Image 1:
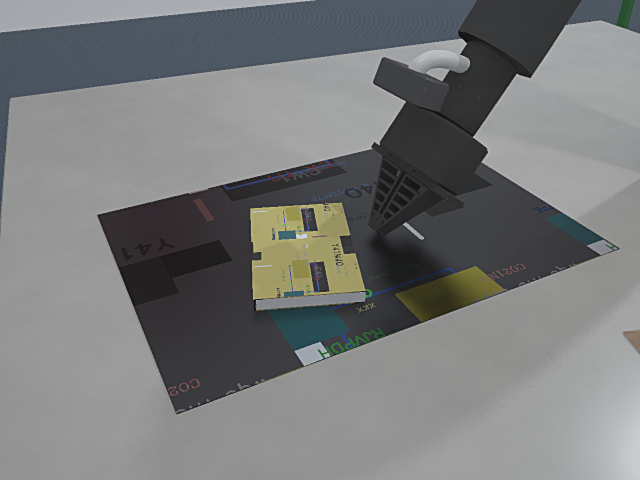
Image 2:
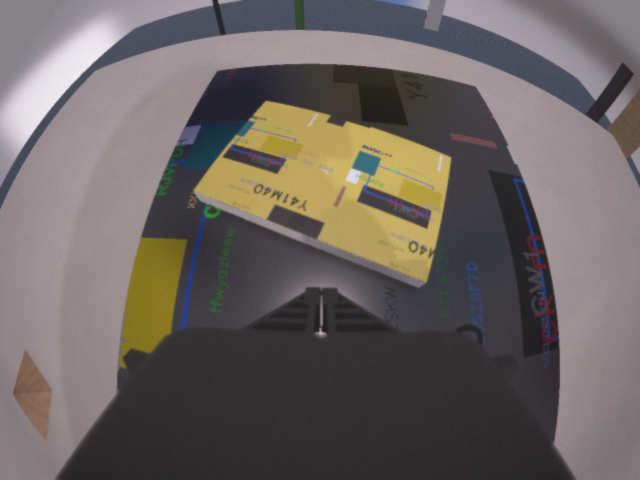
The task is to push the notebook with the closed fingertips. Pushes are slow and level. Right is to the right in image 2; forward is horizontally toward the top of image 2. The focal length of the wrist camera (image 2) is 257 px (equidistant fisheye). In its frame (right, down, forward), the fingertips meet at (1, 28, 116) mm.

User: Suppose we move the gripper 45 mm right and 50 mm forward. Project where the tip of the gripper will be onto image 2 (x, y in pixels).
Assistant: (403, 207)

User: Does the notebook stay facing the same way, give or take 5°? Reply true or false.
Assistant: false

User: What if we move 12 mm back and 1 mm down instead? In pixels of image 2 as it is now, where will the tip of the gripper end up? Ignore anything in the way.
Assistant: (321, 327)

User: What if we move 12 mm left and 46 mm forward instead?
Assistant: (298, 212)

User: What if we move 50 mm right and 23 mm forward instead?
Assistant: (418, 254)

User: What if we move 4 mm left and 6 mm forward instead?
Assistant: (313, 289)

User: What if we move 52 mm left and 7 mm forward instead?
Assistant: (215, 284)
